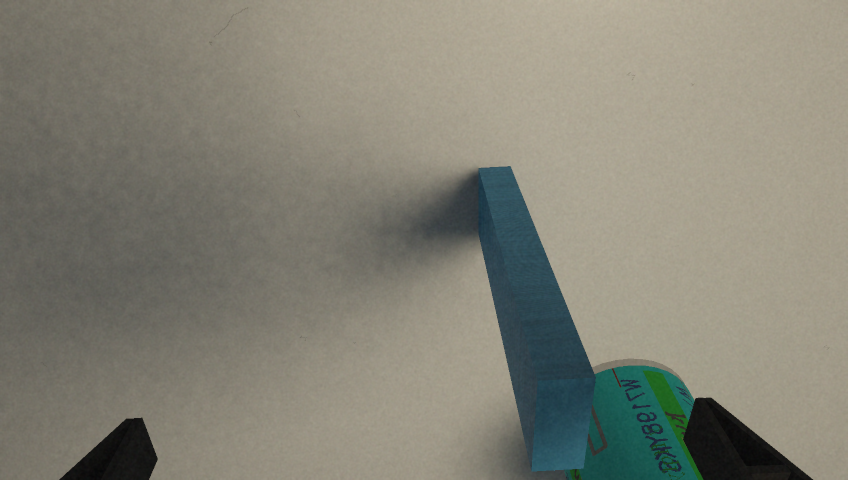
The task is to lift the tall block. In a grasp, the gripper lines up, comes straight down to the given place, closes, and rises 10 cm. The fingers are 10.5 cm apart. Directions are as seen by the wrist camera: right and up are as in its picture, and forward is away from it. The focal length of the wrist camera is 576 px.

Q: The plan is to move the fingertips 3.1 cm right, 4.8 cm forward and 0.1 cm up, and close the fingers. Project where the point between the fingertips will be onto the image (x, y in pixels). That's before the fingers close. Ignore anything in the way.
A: (535, 367)

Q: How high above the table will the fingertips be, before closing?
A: 10.0 cm

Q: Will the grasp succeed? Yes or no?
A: Yes

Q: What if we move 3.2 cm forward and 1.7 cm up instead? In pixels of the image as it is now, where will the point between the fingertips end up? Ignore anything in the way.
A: (422, 318)

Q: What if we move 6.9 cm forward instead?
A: (422, 356)
